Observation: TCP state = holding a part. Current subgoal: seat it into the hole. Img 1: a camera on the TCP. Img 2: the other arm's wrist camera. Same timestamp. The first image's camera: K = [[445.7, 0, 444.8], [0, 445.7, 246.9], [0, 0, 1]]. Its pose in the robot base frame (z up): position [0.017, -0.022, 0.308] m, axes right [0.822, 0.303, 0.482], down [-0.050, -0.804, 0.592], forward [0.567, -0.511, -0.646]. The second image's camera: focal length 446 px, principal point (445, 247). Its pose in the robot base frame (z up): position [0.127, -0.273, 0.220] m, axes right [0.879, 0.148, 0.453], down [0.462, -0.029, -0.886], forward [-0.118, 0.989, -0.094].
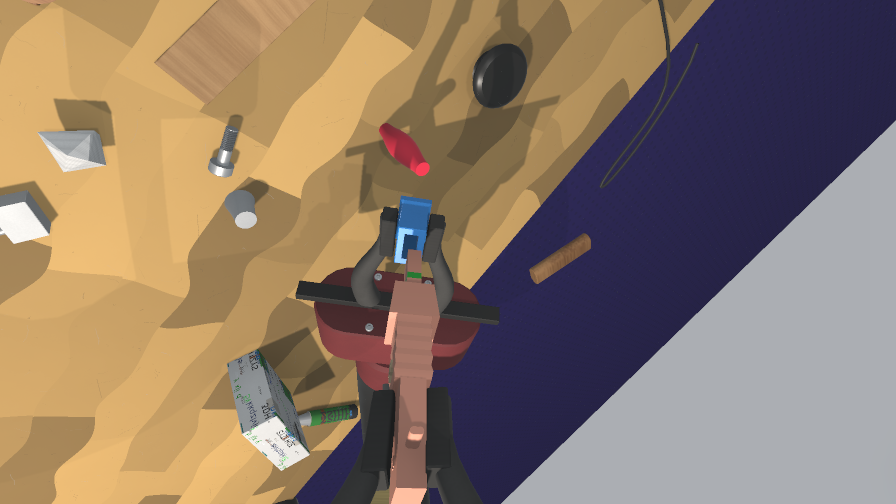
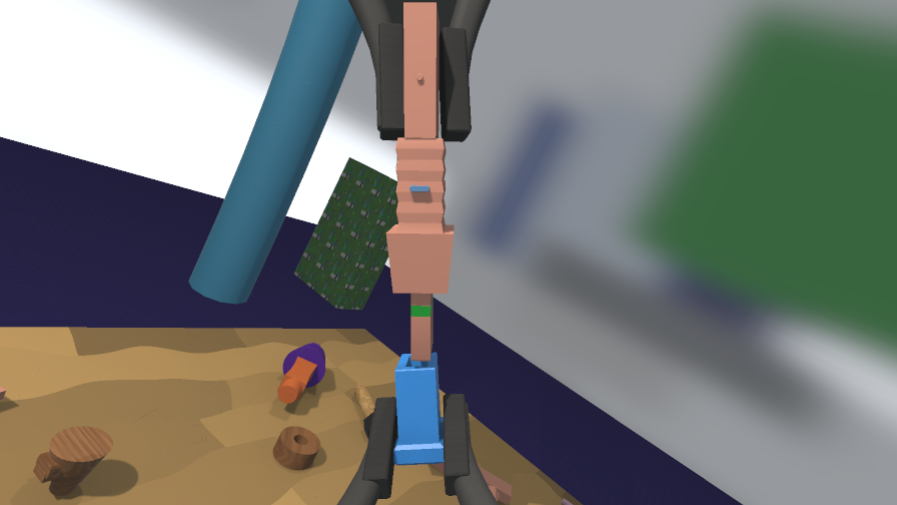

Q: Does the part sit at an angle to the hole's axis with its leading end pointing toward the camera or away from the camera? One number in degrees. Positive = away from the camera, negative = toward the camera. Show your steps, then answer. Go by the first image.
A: If it were straight, the part would be seen about 34° from end-on
It's seen about 44° from end-on
Its tail end leans 44 - 34 = 10° away from the camera, so its leading end points toward the camera
So: -10
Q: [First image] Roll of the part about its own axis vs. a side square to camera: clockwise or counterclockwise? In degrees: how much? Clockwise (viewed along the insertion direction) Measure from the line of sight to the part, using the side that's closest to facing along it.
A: Clockwise, 7°
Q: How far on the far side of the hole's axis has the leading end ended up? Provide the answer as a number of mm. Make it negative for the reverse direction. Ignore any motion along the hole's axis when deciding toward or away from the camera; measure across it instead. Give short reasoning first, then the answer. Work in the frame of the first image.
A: The first image: leading end at (412, 259), hole at (409, 247)
The second image: leading end at (422, 352), hole at (417, 360)
Let g be the gap along the axis, d the offset away from the first image's camera, and s the offset to the right in the first image
s ≈ 2.1 mm
In the first image it looks 5.4 mm out along the axis: 0.54 g + 0.84 d - 0.01 s = 5.4
In the second image it looks 2.3 mm out along the axis: 0.97 g - 0.26 d - 0.02 s = 2.3
Solving: g = 3.5 mm, d = 4.2 mm
So: +4.2
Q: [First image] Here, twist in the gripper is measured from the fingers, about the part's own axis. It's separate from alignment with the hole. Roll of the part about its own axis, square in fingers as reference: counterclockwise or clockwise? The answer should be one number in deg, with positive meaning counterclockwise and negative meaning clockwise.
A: -13
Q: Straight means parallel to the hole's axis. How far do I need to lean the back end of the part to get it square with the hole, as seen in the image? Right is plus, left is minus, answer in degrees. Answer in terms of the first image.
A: -4°
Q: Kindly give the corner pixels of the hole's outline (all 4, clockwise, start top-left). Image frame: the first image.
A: (404, 233), (418, 235), (414, 260), (401, 258)
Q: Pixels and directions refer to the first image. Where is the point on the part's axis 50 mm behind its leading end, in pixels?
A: (410, 353)
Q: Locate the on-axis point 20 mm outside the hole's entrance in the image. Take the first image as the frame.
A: (406, 273)
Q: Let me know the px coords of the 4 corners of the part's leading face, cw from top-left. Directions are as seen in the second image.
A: (415, 345), (432, 345), (430, 361), (411, 360)
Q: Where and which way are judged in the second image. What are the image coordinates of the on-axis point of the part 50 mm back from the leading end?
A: (422, 195)
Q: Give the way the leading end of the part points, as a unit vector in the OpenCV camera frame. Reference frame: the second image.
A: [-0.01, 0.98, 0.18]
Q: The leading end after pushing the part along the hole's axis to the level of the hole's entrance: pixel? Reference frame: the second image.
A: (423, 363)
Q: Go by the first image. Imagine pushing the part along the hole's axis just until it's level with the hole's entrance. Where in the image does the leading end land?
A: (413, 255)
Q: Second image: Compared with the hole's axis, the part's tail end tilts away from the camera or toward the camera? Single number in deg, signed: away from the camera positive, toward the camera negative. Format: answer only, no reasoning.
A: -9
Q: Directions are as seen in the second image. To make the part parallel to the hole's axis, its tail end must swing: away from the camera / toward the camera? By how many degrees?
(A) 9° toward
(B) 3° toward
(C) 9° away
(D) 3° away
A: C
